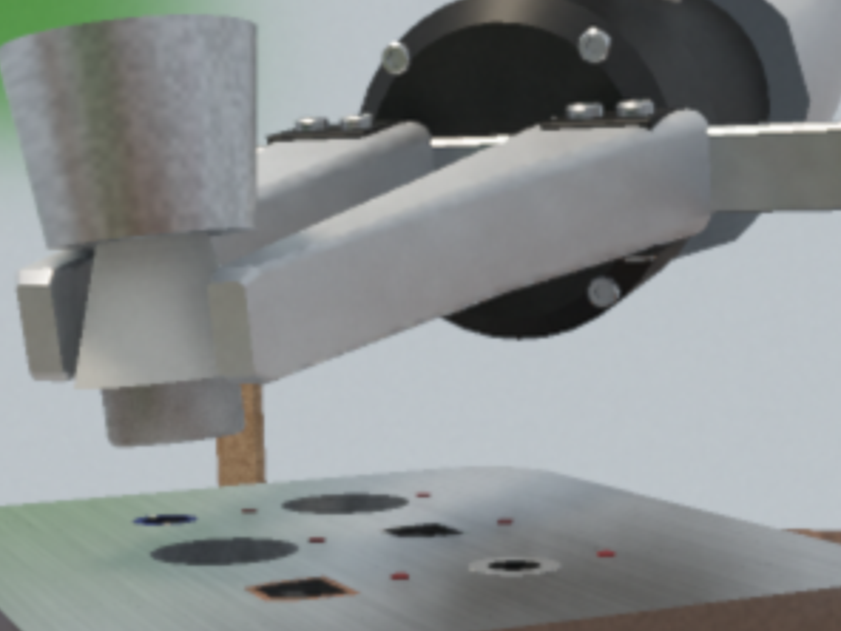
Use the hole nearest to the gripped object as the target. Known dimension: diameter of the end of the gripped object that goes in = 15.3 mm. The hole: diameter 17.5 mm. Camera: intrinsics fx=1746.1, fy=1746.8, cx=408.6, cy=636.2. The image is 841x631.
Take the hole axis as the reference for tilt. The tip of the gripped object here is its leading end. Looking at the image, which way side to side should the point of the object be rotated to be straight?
Left

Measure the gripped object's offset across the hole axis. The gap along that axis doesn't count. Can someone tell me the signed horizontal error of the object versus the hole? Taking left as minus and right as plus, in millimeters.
-4.7 mm

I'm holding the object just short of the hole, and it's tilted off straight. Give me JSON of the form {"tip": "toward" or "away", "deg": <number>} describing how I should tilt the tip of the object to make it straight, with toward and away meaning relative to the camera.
{"tip": "away", "deg": 2}

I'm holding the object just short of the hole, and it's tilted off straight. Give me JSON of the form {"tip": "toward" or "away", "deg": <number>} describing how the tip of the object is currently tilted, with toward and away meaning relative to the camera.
{"tip": "toward", "deg": 2}

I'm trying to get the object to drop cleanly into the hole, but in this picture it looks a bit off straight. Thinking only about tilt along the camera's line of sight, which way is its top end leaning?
Away from the camera

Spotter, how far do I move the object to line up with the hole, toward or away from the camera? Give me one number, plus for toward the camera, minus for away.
-6.6 mm

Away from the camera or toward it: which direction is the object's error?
Toward the camera.

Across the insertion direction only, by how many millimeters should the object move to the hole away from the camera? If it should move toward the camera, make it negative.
+6.6 mm
